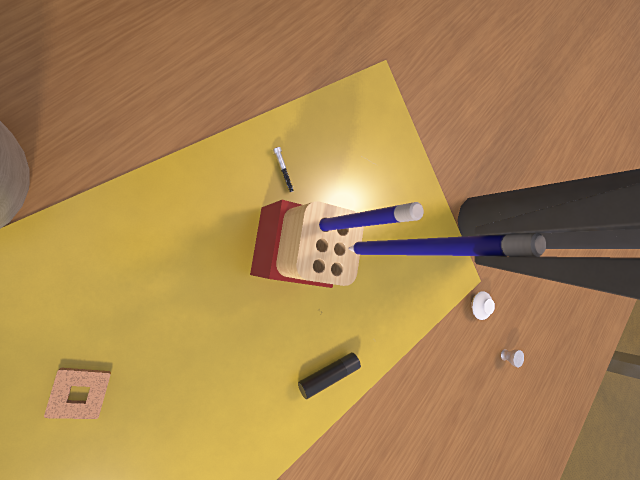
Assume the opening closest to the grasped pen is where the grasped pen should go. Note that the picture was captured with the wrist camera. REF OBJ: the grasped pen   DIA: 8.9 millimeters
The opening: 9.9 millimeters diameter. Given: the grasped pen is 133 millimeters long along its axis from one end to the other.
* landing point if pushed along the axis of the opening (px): [340, 248]
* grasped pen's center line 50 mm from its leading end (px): [394, 247]
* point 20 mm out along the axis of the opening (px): [355, 248]
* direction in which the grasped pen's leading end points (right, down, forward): [-0.45, 0.02, 0.89]
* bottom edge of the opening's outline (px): [340, 255]
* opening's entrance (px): [340, 248]
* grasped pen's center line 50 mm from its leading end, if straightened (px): [394, 247]
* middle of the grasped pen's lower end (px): [348, 248]
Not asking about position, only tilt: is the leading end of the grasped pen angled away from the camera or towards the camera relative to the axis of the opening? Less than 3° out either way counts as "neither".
neither
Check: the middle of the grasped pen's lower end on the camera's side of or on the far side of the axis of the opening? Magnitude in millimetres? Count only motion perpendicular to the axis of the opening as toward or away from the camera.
far side, 0.7 mm
